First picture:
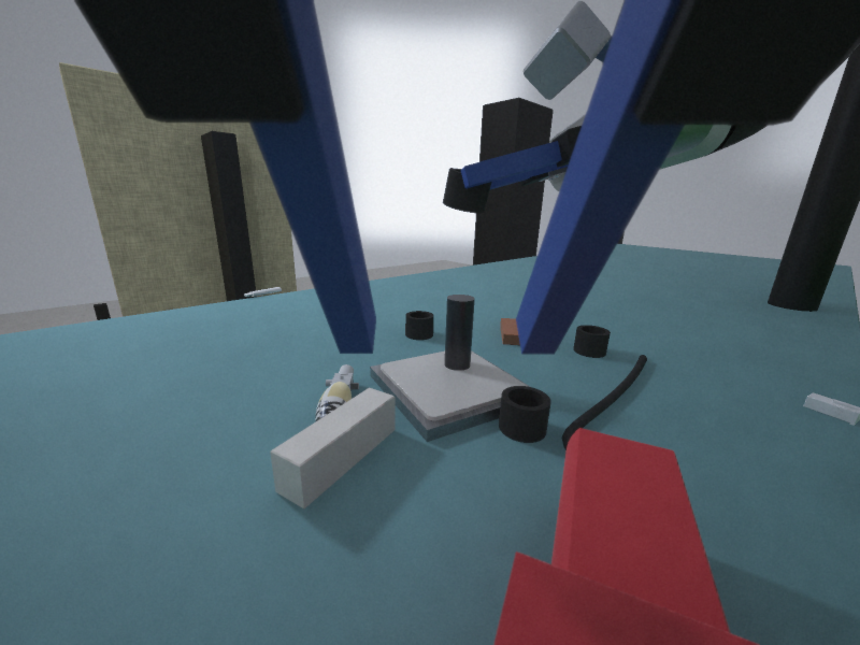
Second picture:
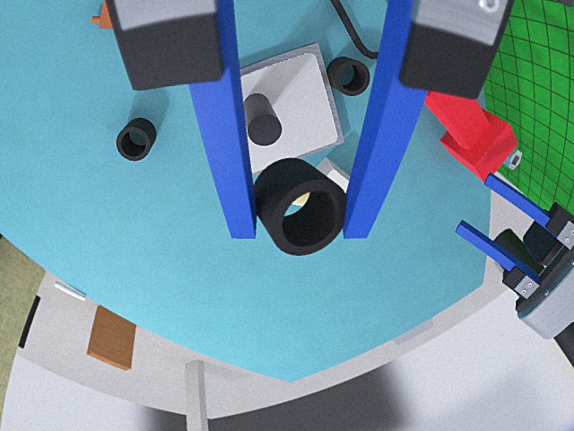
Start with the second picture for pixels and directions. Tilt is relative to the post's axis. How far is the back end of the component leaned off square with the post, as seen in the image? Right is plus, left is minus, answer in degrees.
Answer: 13°
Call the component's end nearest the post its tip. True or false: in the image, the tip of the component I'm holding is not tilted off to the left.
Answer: False
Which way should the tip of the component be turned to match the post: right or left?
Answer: Right
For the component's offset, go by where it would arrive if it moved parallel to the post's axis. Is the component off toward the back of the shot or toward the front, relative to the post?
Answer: Toward the back
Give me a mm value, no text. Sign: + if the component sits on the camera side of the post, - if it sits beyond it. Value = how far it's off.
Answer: -2
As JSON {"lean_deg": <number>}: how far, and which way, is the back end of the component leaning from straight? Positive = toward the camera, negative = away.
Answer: {"lean_deg": 4}
